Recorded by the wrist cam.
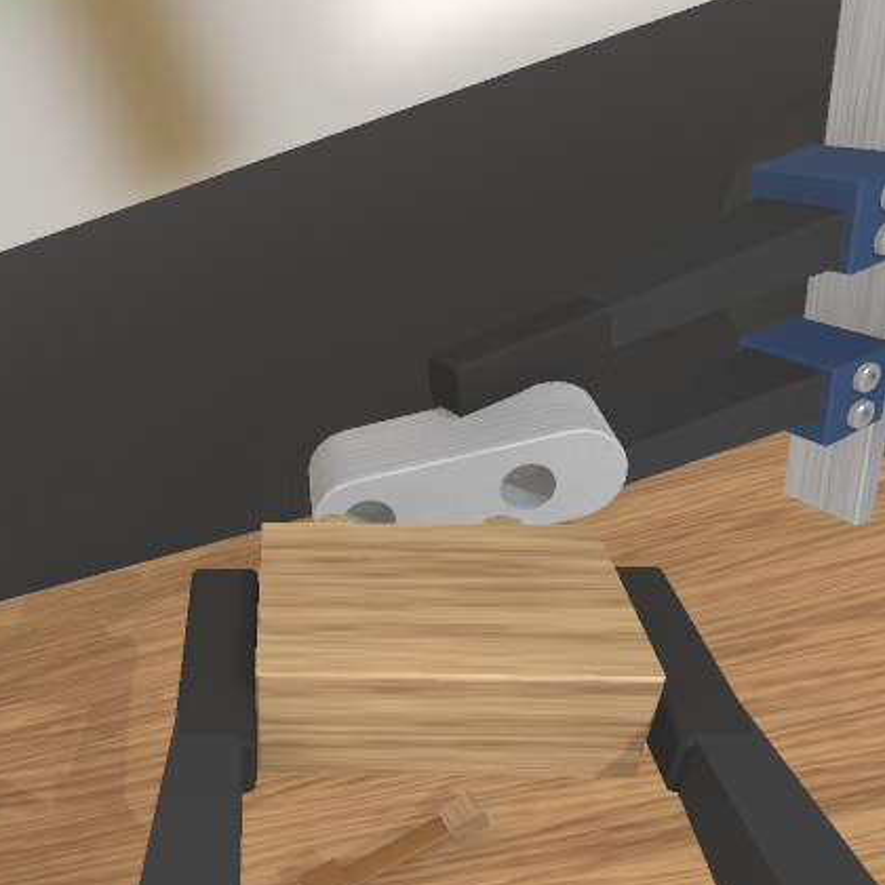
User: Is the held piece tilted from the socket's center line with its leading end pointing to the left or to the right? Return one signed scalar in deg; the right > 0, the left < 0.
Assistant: 1

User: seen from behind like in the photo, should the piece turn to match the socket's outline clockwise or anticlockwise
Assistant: anticlockwise

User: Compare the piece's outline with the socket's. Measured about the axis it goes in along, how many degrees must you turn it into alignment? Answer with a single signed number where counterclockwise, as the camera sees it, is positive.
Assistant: +15 degrees

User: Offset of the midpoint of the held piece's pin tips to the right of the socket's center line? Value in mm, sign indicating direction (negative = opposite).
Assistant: -5.8

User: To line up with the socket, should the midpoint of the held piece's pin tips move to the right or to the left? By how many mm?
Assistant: 5.8 mm right

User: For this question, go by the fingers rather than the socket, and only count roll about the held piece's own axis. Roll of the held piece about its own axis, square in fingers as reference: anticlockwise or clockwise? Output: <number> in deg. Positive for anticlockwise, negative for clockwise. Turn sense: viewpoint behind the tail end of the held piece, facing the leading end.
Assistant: 0

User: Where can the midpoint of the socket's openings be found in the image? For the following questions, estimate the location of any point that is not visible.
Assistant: [447, 505]

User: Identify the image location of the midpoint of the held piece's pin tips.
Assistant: [415, 535]

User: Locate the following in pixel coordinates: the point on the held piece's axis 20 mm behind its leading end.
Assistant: [432, 621]

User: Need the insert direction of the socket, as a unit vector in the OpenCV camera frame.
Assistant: [0.00, -0.55, 0.83]

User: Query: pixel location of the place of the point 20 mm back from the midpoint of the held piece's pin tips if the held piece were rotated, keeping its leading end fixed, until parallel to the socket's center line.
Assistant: [435, 622]

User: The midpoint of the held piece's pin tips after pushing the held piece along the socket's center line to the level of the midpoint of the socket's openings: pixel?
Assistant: [410, 512]
